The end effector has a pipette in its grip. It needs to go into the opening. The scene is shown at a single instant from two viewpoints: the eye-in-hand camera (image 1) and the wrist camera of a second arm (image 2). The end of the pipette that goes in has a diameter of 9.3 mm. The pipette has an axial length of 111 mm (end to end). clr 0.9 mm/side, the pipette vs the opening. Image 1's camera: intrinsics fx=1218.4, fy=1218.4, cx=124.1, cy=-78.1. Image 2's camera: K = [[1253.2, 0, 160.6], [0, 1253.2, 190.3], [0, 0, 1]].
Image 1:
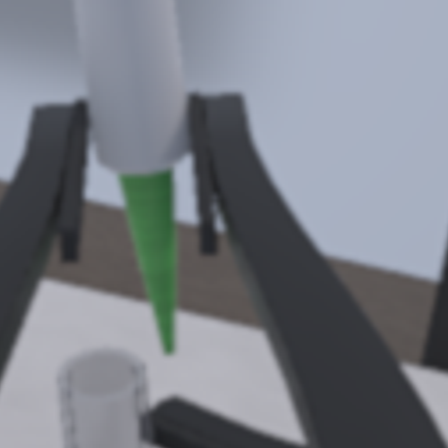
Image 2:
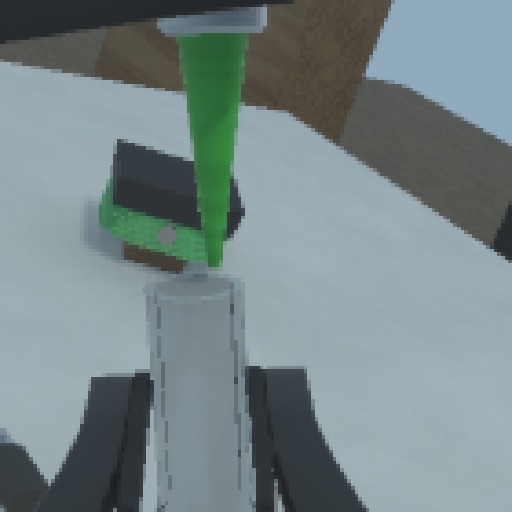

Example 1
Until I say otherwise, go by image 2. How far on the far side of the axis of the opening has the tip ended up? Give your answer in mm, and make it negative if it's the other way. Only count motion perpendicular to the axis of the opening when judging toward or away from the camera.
-11.3
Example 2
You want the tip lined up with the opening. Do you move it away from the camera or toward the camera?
away
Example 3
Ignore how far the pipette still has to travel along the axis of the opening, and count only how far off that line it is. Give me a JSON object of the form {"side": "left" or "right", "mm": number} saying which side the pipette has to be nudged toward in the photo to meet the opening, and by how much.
{"side": "left", "mm": 3.0}
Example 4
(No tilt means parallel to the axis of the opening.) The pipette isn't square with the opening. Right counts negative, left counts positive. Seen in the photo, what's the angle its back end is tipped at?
-3°
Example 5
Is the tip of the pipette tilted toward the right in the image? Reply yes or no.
no
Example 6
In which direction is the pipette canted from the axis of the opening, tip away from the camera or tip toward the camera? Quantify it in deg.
toward, 6 degrees
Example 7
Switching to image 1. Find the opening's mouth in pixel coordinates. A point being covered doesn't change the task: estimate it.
x=101, y=374
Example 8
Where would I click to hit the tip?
x=169, y=352
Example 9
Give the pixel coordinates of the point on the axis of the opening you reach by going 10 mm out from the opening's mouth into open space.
x=96, y=318
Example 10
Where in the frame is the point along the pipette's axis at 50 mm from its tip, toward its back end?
x=128, y=39
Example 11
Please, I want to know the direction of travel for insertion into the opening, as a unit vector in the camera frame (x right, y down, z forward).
[0.07, 0.96, 0.25]
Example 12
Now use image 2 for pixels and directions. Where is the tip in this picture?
x=214, y=268
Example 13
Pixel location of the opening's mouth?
x=193, y=286
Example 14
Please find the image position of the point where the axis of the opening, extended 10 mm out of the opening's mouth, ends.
x=189, y=219
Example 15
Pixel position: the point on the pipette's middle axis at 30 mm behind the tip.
x=212, y=44
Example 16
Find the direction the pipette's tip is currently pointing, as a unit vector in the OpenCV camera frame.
[0.01, 0.99, 0.12]
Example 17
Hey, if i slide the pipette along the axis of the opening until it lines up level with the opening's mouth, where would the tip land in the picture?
x=216, y=309
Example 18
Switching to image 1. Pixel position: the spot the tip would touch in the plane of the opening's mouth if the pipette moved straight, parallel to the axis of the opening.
x=171, y=385
